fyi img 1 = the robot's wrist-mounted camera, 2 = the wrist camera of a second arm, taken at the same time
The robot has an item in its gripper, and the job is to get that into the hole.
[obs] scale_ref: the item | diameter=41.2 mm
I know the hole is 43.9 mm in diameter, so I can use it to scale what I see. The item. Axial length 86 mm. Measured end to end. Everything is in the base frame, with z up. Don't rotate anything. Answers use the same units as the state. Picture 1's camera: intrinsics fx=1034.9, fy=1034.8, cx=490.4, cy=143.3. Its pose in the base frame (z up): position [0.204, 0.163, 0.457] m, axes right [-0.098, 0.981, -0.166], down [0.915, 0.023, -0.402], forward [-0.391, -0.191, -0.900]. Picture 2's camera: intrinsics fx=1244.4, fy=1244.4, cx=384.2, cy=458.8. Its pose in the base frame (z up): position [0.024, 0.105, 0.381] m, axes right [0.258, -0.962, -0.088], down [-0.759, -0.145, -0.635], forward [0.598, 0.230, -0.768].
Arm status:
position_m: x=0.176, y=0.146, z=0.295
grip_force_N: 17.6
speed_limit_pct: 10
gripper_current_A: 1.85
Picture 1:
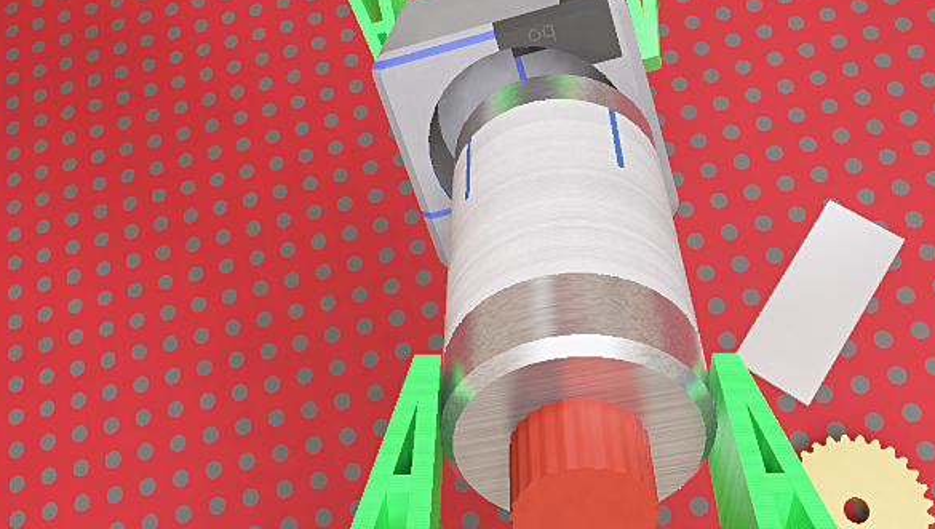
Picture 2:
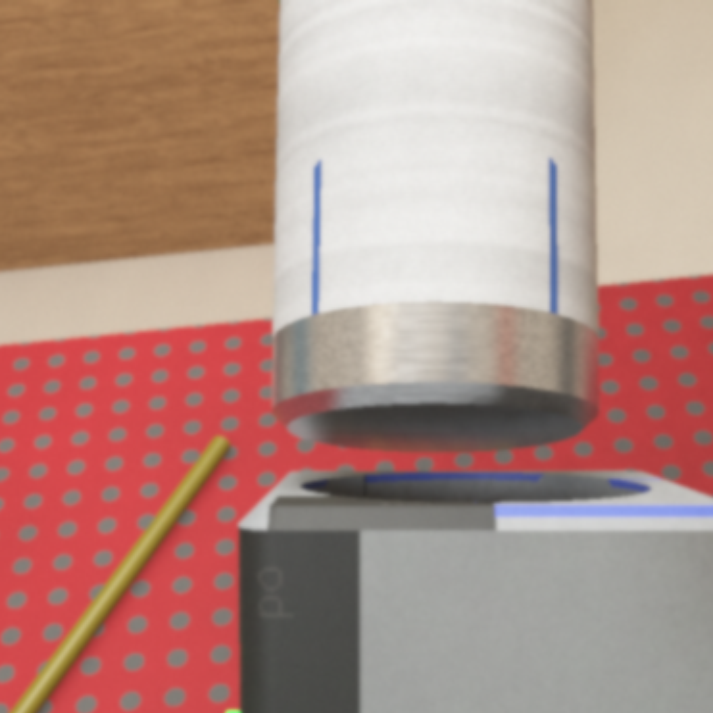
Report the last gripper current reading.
1.85 A
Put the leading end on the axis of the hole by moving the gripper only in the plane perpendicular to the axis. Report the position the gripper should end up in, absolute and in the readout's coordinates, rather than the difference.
x=0.177, y=0.141, z=0.295
